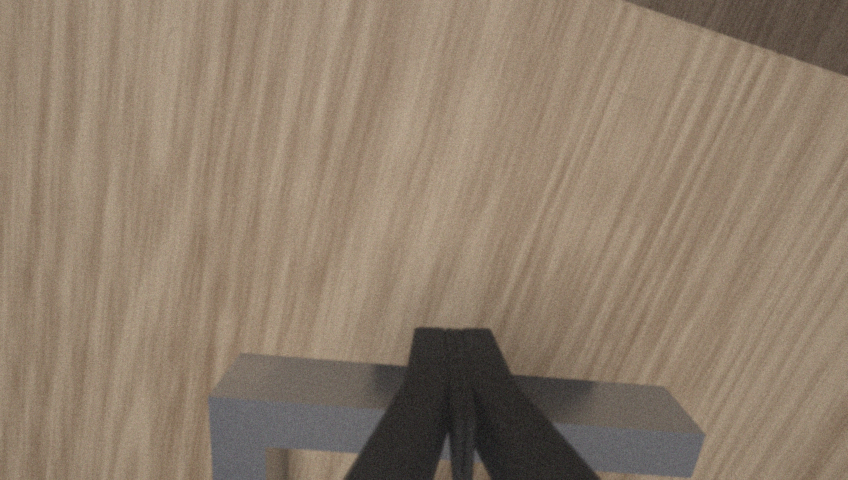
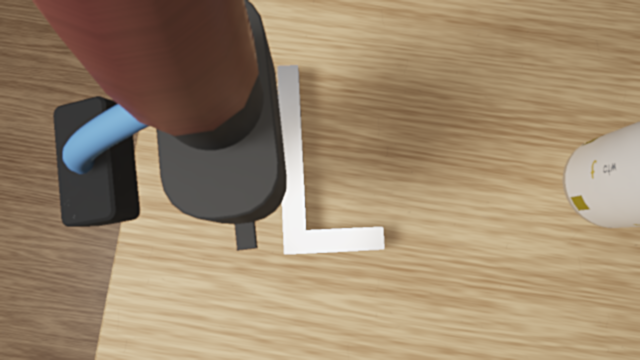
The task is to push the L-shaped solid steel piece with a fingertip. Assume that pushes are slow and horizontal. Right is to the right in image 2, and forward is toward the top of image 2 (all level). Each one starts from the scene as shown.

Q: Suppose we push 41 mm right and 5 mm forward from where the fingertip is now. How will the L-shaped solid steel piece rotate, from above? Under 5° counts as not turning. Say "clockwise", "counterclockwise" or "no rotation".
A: clockwise

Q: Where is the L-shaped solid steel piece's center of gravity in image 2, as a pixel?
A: (306, 182)

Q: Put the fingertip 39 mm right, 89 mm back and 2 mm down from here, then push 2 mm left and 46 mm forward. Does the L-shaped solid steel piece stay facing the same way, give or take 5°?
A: Yes

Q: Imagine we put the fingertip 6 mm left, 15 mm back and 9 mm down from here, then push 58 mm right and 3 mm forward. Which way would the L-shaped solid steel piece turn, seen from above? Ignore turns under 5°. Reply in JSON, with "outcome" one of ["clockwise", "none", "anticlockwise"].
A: {"outcome": "none"}

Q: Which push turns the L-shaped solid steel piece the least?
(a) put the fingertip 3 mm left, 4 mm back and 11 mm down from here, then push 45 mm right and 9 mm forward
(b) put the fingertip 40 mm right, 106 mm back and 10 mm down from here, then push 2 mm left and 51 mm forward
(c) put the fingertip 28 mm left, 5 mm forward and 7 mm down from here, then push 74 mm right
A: (b)

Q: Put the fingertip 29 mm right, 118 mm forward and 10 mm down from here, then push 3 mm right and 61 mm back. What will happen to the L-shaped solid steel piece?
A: It slides along with almost no turn.

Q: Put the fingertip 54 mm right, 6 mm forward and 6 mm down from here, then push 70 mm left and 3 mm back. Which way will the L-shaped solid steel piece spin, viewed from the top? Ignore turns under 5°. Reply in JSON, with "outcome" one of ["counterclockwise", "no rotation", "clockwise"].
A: {"outcome": "counterclockwise"}
